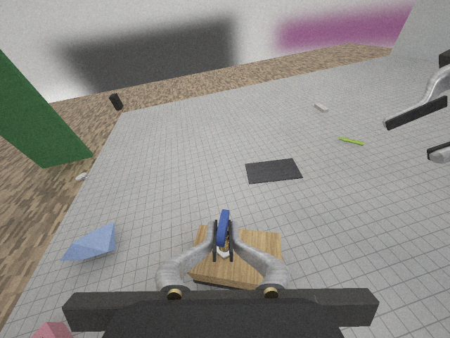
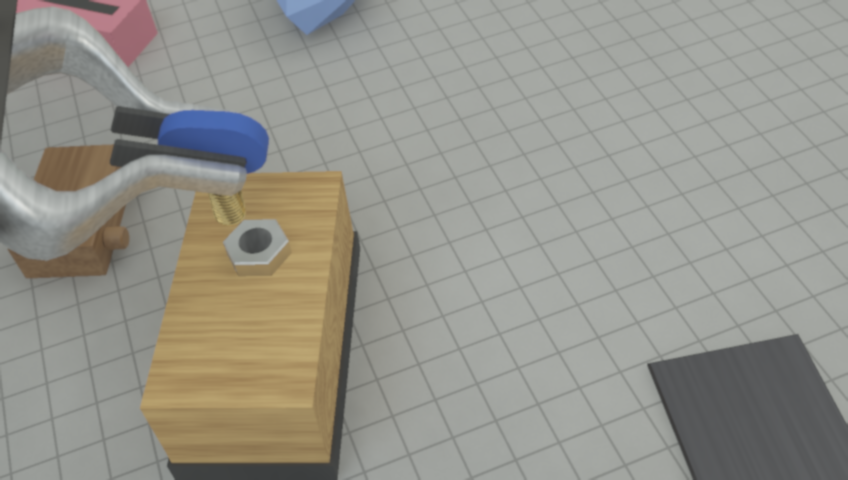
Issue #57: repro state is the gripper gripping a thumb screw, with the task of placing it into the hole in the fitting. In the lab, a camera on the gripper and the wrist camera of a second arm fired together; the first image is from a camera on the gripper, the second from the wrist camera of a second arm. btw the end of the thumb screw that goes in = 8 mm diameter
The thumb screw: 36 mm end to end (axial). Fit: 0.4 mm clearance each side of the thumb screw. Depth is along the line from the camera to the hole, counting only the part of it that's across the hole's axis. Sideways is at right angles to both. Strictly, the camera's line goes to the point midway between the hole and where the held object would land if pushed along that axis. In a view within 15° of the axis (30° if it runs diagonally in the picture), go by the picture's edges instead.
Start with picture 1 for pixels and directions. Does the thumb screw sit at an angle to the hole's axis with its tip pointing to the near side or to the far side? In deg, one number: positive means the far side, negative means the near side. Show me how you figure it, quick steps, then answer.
Tip at (223, 246)
30 mm back along its center line: (223, 224)
If it were straight, that would be at (217, 228)
The difference has a component of 1.9 px to the far side
At about 1.46 px/mm, that's 1.9 / 1.46 = 1.3 mm
Its tail end leans asin(1.3 / 30) = 2° that way, so its tip points to the near side
Answer: -2

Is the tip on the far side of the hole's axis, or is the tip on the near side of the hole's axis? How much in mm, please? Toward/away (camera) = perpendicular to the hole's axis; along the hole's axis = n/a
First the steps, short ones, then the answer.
Picture 1: tip at (223, 246), hole at (225, 246)
Picture 2: tip at (230, 213), hole at (255, 240)
Let g be the gap along the axis, d the offset away from picture 1's camera, and s the offset to the right in picture 1
s ≈ -1.2 mm
In picture 1 it looks 0.5 mm out along the axis: 0.36 g + 0.93 d + 0.01 s = 0.5
In picture 2 it looks 8.2 mm out along the axis: 0.67 g + 0.09 d - 0.74 s = 8.2
Solving: g = 11.4 mm, d = -3.9 mm
Answer: 3.9 mm to the near side

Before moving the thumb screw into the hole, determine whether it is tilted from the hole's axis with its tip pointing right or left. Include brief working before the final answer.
Tip at (223, 246)
30 mm back along its center line: (223, 224)
If it were straight, that would be at (217, 228)
The difference has a component of 7.0 px right
At about 1.58 px/mm, that's 7.0 / 1.58 = 4.4 mm
Its tail end leans asin(4.4 / 30) = 8° that way, so its tip points left
Answer: left
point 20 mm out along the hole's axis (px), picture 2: (238, 187)
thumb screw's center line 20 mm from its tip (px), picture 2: (218, 163)
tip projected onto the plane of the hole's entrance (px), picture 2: (239, 242)
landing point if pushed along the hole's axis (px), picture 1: (225, 251)

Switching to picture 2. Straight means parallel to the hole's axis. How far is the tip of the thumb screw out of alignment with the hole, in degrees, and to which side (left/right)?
3 degrees, left
